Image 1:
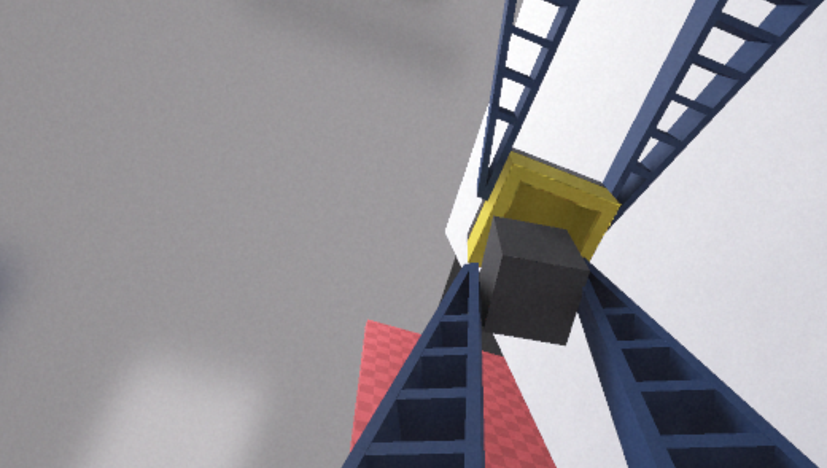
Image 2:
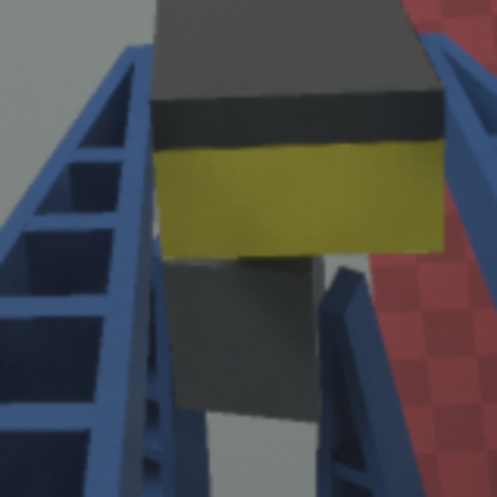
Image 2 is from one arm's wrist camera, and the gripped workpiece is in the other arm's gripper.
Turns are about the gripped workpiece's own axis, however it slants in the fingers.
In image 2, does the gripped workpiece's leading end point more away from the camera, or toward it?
Toward
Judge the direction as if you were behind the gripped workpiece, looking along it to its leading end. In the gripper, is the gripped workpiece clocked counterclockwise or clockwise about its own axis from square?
Clockwise
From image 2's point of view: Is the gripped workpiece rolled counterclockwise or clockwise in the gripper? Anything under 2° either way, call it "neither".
Counterclockwise
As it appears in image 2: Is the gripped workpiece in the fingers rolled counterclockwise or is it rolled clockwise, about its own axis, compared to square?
Counterclockwise
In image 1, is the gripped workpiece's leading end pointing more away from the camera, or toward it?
Away
